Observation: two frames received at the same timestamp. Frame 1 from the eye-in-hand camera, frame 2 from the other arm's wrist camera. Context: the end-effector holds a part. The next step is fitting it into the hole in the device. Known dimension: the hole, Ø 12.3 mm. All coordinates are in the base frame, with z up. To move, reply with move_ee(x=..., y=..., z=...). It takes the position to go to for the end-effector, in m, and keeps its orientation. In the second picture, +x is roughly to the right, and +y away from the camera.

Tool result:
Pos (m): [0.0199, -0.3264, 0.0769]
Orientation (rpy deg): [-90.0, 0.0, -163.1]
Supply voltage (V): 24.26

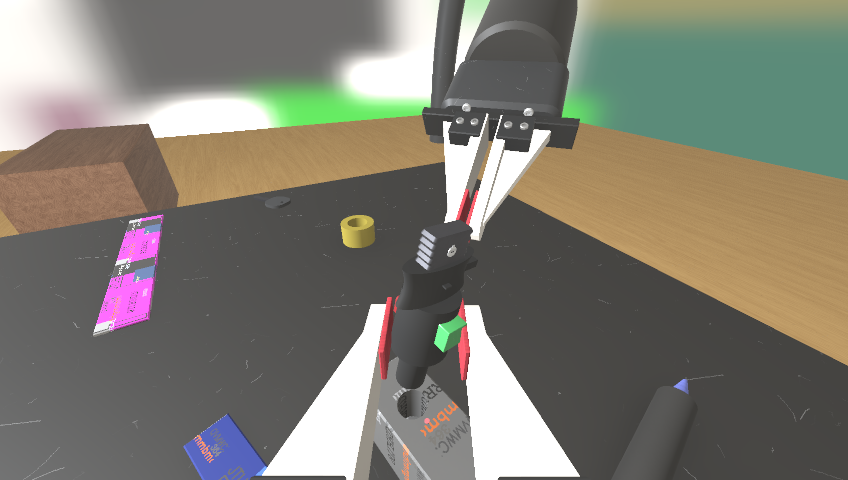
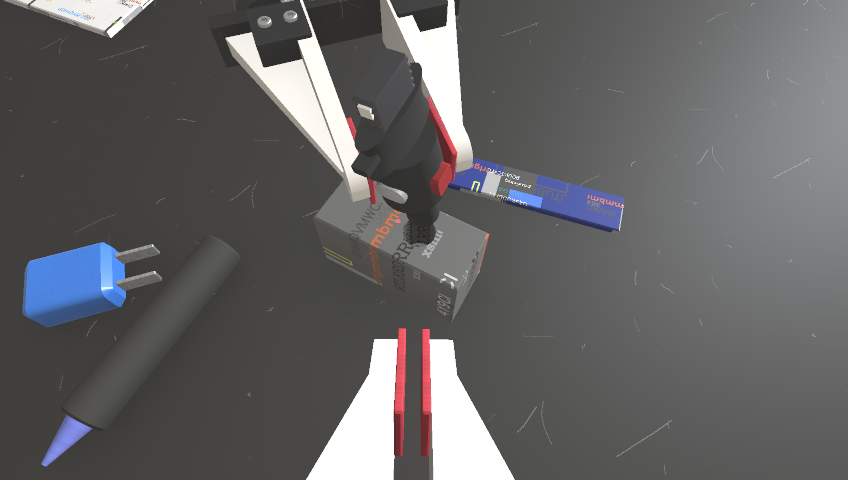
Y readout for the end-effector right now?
-0.3264 m
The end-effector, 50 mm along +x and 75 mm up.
move_ee(x=0.0699, y=-0.3264, z=0.1519)
